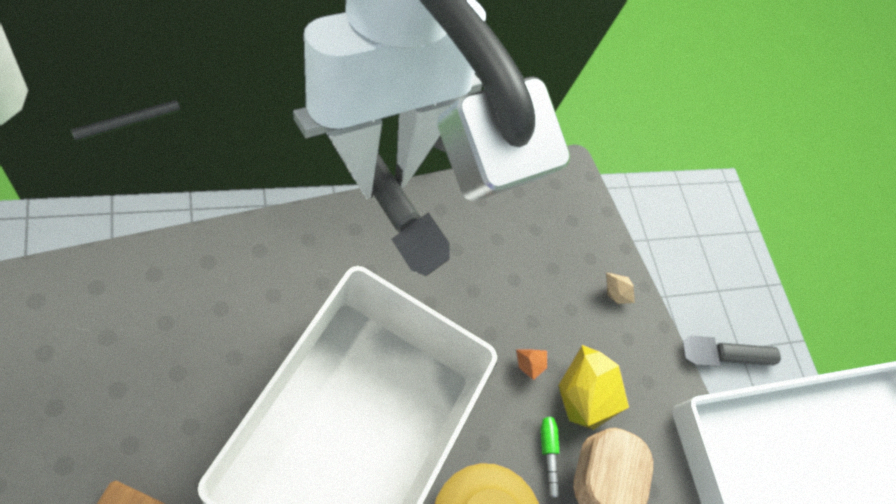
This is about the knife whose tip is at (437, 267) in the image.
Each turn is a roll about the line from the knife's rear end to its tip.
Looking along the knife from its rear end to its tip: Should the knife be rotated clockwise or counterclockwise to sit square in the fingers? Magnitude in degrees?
Counterclockwise, 30 degrees
